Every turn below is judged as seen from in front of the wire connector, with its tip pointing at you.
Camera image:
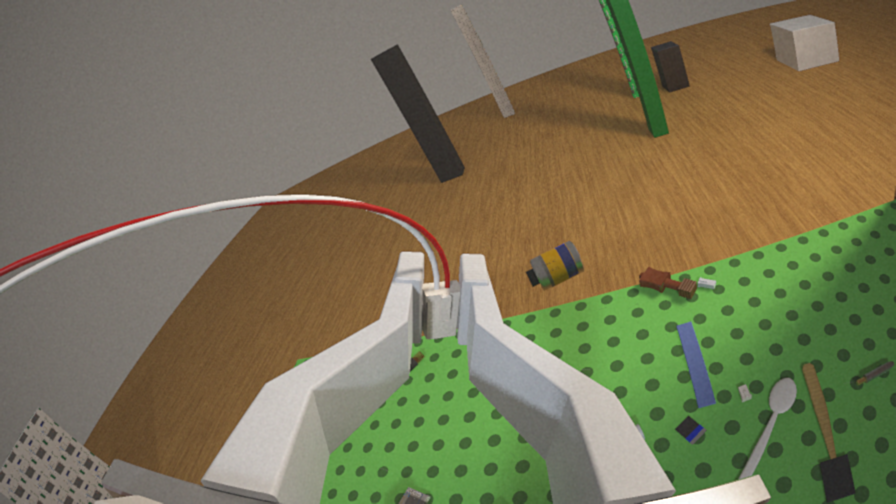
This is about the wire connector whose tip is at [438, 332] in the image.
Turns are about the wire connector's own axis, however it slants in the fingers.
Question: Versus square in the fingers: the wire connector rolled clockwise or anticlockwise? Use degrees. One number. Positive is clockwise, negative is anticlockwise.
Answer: 18.0

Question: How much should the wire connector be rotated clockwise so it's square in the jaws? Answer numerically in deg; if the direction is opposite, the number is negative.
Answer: -18.0
